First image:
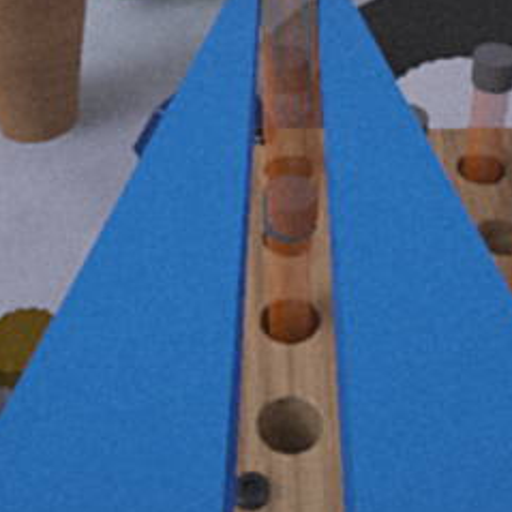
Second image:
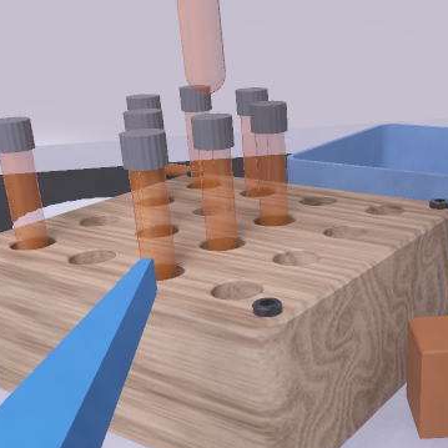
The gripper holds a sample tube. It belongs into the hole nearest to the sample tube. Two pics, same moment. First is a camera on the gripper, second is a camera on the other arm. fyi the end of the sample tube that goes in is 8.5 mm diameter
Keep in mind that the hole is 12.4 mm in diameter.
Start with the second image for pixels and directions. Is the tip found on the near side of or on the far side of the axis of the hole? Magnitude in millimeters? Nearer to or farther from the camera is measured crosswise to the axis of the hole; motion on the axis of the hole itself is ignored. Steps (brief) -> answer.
The second image: tip at (207, 93), hole at (237, 289)
The first image: tip at (294, 230), hole at (290, 423)
Let g be the gap along the axis, d the offset away from the second image's camera, and s the offset to the right in the second image
s ≈ -2.8 mm
In the second image it looks 42.1 mm out along the axis: 0.93 g + 0.37 d = 42.1
In the first image it looks 0.6 mm across the axis (right is positive): 0.75 d + 0.66 s = 0.6
Solving: g = 44.0 mm, d = 3.3 mm
Final answer: 3.3 mm to the far side

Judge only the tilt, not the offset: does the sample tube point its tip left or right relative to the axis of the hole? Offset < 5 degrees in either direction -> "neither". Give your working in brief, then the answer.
Tip at (207, 93)
10 mm back along its center line: (202, 43)
If it were straight, that would be at (203, 43)
The difference has a component of 0.8 px left
At about 4.85 px/mm, that's 0.8 / 4.85 = 0.2 mm
Its top leans asin(0.2 / 10) = 1° that way, so its tip points right
Final answer: neither
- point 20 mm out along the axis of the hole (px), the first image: (290, 349)
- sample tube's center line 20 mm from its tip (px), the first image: (292, 133)
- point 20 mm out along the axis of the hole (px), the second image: (230, 205)
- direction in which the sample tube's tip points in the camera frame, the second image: [0.05, 0.91, 0.40]
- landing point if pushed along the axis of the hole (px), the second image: (224, 285)
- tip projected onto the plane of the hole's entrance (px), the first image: (293, 403)

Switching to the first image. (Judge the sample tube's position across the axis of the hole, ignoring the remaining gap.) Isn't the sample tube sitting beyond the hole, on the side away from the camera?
Yes

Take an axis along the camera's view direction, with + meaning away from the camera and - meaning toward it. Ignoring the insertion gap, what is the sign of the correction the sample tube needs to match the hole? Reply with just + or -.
-
